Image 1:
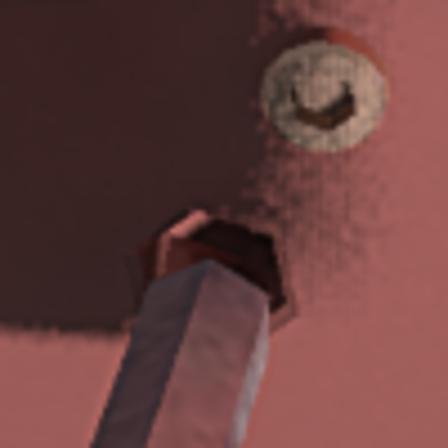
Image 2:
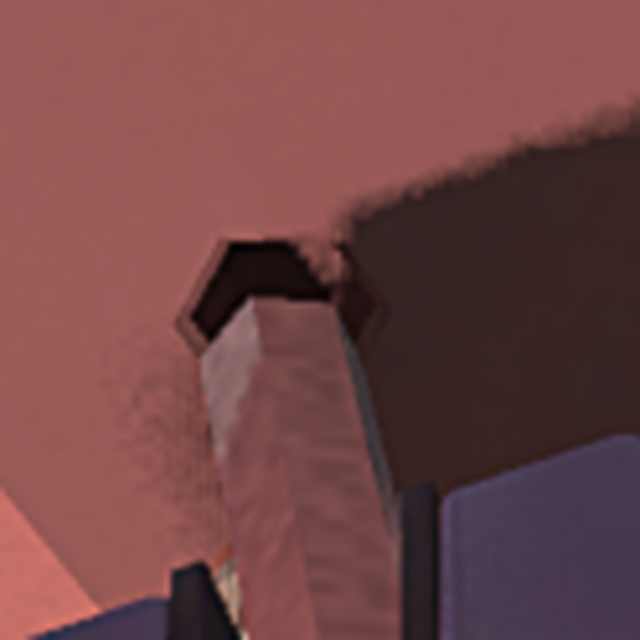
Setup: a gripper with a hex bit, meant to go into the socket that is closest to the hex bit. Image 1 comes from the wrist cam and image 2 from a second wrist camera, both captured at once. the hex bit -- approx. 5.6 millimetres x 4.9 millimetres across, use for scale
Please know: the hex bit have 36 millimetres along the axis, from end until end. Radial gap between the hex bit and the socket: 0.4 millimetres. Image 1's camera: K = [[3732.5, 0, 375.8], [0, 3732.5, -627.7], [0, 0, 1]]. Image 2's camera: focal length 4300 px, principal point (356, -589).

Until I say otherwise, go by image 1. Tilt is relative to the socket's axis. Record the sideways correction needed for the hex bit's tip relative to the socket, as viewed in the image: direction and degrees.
Left, 5°
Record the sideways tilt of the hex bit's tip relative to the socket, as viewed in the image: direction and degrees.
Right, 5°
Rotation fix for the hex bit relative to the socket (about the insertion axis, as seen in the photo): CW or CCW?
CCW
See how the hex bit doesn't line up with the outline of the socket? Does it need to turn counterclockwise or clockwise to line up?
counterclockwise
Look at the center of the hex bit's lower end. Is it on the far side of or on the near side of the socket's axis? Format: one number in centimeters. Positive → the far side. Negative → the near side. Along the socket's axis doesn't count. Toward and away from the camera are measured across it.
-0.02
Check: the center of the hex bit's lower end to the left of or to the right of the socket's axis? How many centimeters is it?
right, 0.02 cm
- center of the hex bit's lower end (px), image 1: (210, 314)
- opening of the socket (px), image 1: (211, 285)
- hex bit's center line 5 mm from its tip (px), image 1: (186, 385)
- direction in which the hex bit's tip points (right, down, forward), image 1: [0.14, -0.32, 0.94]
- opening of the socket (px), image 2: (283, 317)
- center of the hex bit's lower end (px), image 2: (280, 360)
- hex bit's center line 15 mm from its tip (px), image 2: (331, 606)
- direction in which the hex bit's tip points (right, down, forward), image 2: [-0.12, -0.30, 0.95]
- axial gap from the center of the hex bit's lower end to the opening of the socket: 0.24 cm
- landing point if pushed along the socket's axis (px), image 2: (279, 325)
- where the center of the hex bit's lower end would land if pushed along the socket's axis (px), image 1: (216, 281)
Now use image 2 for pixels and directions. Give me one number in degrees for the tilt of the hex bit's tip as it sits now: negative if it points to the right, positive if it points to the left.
+5°
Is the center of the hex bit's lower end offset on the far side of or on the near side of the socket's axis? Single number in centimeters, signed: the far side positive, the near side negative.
+0.03
